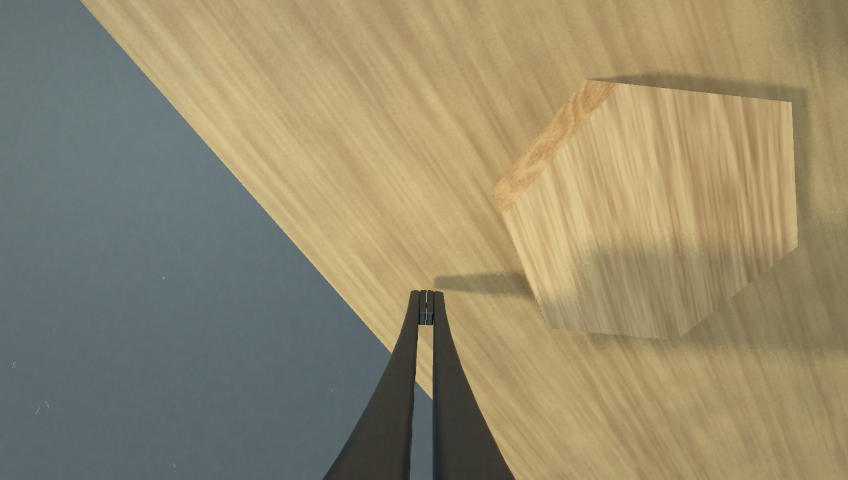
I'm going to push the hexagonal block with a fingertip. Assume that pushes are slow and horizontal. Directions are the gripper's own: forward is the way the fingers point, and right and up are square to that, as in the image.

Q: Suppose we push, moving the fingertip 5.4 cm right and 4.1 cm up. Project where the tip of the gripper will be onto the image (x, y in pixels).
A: (593, 198)

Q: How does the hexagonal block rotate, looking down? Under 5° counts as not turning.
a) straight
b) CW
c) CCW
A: b
